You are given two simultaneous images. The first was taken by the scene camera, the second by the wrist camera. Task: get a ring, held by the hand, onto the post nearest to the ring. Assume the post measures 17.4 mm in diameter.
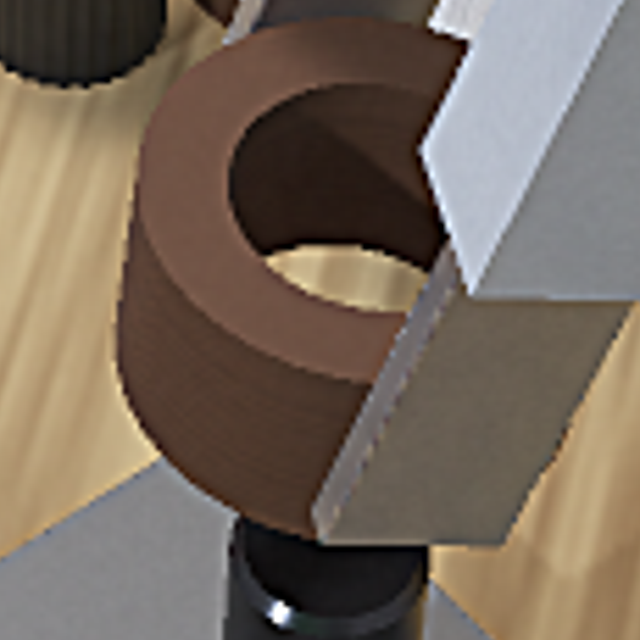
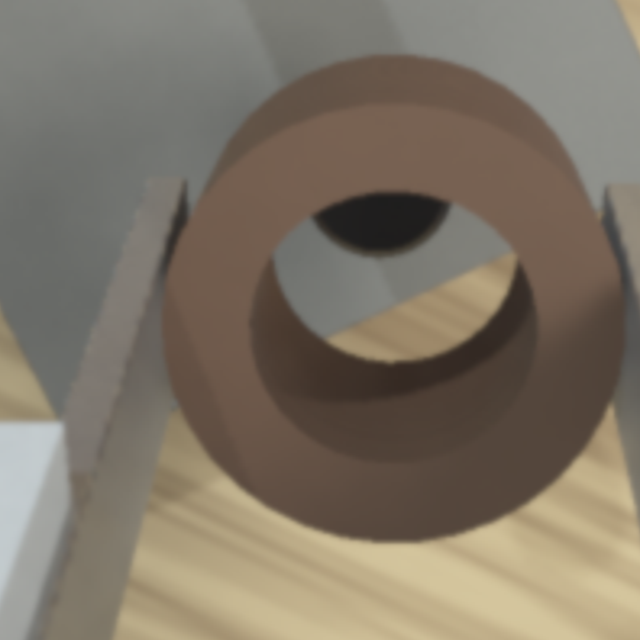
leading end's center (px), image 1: [345, 357]
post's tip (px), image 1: [331, 545]
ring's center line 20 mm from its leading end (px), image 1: [375, 198]
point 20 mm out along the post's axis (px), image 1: [344, 400]
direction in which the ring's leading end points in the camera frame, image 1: [-0.07, 0.72, 0.69]
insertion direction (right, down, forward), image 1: [0.00, 0.72, 0.70]
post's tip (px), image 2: [378, 186]
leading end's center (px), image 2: [394, 245]
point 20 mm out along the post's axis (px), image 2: [375, 233]
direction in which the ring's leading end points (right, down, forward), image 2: [0.00, -0.15, 0.99]
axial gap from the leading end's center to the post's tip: 23.2 mm
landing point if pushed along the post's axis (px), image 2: [395, 189]
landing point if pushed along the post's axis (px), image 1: [329, 526]

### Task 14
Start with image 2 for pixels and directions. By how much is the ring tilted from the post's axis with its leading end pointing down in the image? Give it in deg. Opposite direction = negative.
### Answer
-4

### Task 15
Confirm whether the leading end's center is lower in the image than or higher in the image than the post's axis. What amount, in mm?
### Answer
lower, 0.3 mm

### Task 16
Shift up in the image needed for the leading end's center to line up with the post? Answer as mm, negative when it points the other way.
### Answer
0.3

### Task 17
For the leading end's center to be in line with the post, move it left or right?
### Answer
left

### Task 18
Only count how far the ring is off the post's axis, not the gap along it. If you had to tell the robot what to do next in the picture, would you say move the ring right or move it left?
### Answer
I'd say move it left.
